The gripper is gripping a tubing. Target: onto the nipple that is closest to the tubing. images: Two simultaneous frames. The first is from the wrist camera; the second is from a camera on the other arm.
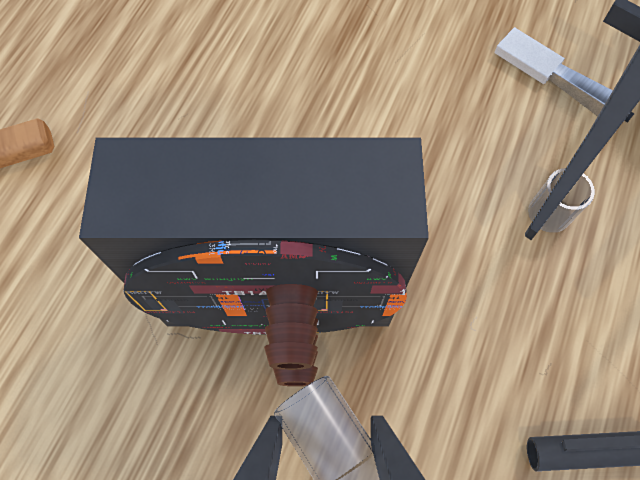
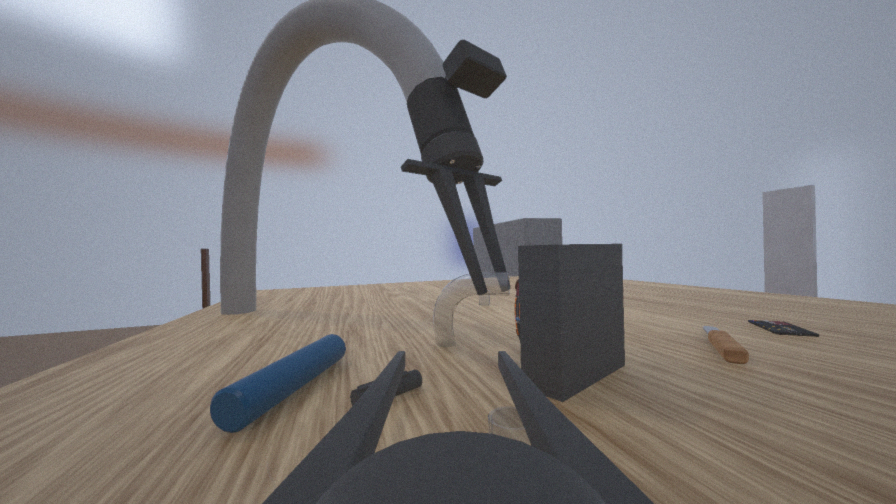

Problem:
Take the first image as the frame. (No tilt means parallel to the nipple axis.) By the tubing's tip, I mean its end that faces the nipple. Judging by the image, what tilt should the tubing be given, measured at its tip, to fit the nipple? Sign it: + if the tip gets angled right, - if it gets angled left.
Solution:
33°

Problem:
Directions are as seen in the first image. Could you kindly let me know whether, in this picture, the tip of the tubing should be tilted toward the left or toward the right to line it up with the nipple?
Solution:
The tip should be tilted toward the right.

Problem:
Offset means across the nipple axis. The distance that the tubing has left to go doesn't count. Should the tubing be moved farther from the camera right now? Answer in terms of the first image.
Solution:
Yes

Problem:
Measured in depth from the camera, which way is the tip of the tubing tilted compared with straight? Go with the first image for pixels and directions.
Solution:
Away from the camera

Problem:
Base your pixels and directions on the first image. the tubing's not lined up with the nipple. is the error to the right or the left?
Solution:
to the right
